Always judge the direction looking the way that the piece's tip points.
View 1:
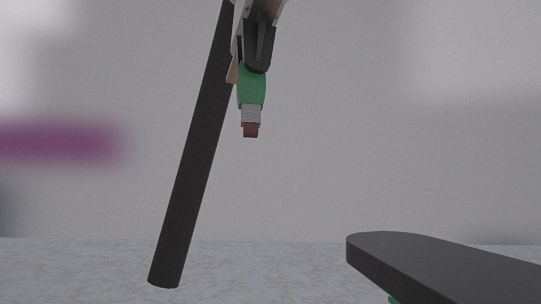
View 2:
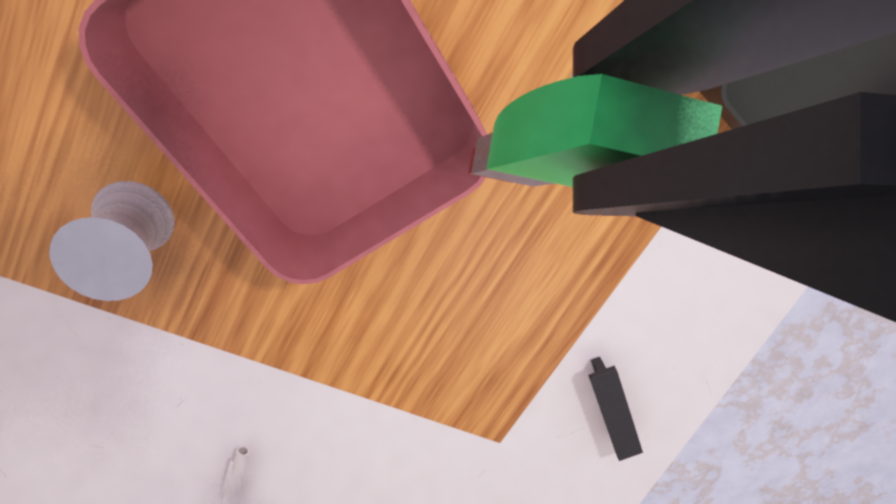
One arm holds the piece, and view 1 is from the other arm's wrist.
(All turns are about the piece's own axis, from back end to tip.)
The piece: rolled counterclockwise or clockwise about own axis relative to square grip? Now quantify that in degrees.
Clockwise, 10 deg

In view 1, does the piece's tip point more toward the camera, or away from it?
Toward

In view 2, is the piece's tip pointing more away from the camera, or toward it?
Away
